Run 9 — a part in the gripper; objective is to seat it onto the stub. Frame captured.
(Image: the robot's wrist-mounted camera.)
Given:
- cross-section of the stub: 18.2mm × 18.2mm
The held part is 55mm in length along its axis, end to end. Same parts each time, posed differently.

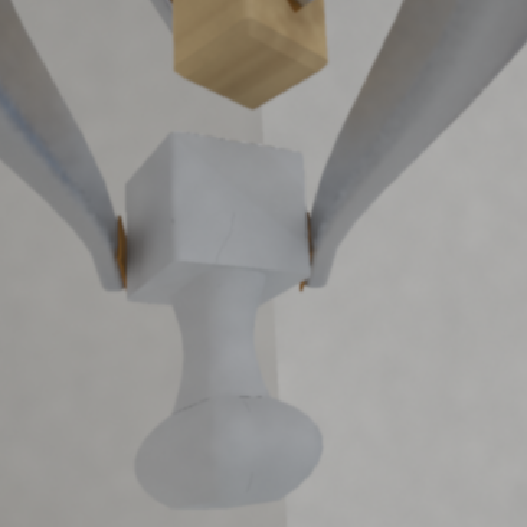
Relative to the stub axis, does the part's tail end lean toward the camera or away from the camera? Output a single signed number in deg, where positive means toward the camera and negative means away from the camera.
-4
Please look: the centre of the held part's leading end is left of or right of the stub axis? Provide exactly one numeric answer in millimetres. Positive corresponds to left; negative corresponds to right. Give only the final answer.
6.7
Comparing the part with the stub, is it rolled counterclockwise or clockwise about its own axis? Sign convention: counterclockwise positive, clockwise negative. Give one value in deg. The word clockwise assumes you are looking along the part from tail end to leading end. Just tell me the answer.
18
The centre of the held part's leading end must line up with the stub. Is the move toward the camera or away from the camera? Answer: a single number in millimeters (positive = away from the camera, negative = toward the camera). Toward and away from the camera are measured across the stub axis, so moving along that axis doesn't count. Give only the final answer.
-13.7
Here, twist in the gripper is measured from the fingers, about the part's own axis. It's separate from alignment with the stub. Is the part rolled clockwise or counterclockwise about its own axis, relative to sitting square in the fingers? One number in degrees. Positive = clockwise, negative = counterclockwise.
24
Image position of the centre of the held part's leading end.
(211, 169)
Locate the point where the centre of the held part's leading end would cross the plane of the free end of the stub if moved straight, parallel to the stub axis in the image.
(210, 121)

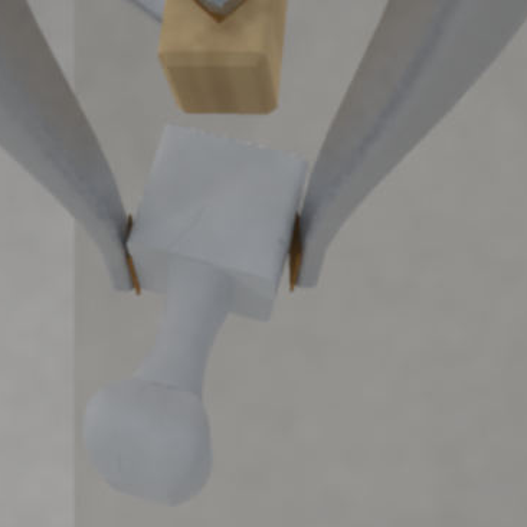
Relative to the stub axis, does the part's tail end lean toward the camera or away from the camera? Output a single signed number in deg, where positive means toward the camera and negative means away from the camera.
-2
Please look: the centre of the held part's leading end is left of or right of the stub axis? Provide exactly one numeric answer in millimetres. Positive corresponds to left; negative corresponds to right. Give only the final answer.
-4.5
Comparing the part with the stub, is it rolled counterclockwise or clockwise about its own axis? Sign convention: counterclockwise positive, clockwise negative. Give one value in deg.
-9
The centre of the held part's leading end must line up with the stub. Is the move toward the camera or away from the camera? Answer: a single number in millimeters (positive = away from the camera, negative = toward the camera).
-2.3
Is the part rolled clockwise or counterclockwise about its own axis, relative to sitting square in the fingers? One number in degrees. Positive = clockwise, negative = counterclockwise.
0
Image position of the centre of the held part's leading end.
(236, 171)
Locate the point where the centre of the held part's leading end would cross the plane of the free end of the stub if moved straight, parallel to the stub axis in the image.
(243, 101)

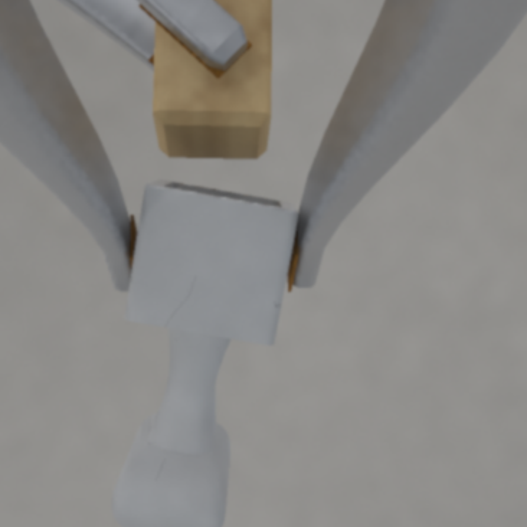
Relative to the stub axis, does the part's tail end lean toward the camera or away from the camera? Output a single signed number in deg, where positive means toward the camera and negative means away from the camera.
-20
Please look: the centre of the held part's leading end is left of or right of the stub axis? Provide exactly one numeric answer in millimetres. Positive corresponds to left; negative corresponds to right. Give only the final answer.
-2.1
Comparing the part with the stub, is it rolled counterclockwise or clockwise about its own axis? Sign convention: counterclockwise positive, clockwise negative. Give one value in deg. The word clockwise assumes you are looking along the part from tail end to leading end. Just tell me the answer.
0
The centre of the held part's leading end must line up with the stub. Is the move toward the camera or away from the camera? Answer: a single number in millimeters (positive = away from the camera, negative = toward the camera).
-1.2
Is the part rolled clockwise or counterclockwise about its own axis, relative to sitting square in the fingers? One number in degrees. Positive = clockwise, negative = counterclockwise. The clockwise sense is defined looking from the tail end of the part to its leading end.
-3
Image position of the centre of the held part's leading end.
(224, 194)
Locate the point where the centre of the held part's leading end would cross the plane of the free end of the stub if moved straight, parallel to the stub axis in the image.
(225, 145)

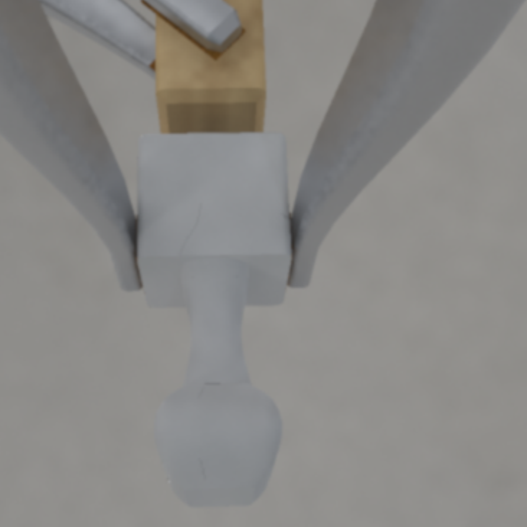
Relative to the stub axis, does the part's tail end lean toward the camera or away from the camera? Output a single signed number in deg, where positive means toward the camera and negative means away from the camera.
0
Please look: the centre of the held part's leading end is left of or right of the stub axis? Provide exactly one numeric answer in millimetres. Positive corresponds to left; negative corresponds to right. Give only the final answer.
0.0
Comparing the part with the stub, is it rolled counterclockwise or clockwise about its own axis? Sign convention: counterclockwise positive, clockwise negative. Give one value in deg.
0
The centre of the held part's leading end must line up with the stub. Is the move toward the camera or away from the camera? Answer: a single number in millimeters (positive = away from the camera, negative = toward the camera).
0.0
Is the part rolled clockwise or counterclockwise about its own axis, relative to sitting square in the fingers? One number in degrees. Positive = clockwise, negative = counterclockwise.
0
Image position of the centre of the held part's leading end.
(212, 167)
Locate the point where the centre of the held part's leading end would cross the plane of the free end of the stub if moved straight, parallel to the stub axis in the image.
(211, 126)

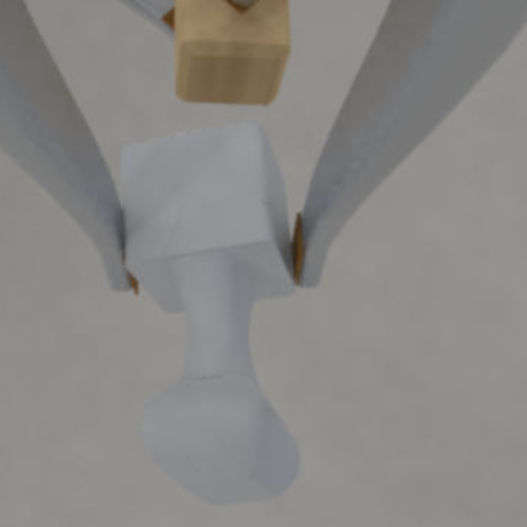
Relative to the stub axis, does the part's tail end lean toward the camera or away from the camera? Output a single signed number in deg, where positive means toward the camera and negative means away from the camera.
3
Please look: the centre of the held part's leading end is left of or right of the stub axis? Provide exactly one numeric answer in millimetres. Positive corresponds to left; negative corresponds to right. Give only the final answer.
4.4
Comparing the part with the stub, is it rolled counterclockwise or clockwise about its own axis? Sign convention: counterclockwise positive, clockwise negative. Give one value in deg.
19
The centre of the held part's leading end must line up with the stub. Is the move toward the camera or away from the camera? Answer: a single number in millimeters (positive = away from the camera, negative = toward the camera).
-3.0
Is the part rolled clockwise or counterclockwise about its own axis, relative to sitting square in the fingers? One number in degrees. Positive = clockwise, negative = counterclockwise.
-13
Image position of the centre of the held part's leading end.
(206, 166)
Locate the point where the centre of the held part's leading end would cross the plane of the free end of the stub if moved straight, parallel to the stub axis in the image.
(205, 91)

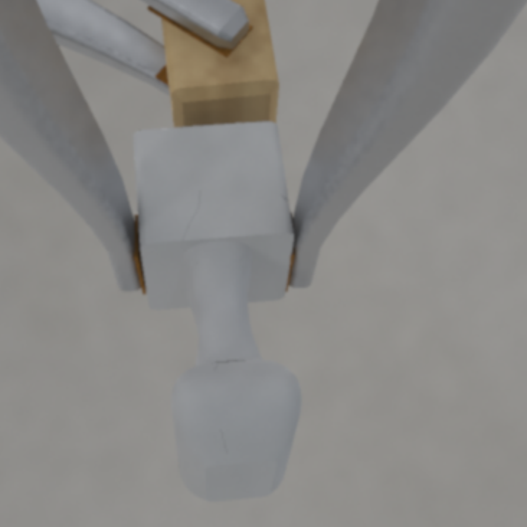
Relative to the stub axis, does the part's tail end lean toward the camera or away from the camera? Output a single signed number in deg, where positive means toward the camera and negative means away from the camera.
2
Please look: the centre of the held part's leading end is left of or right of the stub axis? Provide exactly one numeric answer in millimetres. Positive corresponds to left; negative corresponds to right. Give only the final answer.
4.5
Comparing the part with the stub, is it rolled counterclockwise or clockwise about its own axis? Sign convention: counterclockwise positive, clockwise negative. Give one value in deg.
-1
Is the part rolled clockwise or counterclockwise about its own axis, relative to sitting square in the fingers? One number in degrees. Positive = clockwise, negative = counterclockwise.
1
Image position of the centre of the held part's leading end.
(206, 166)
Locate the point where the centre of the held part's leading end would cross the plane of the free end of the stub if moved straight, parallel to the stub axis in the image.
(201, 126)

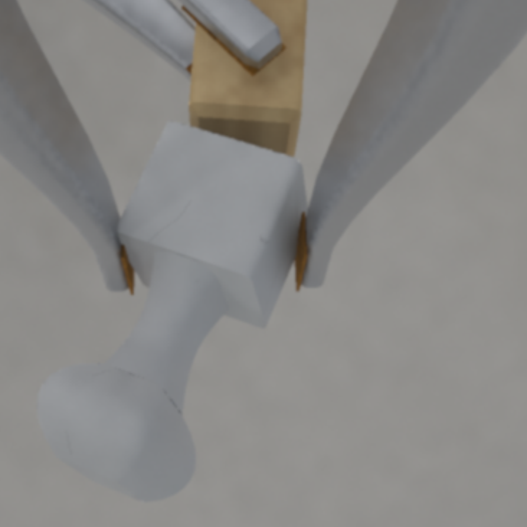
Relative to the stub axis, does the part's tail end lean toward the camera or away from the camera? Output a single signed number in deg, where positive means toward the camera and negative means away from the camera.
1
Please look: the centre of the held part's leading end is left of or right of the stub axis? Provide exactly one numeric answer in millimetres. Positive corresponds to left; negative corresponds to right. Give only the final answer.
-0.1
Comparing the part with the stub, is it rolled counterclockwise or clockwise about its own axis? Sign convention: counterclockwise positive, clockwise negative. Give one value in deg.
9
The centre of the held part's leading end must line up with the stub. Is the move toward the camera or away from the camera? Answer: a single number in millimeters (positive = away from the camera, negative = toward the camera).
-1.7
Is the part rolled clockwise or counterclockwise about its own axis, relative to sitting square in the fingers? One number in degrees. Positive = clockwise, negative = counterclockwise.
-9
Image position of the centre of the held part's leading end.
(242, 174)
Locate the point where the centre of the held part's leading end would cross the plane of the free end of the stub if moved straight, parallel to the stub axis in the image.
(244, 145)
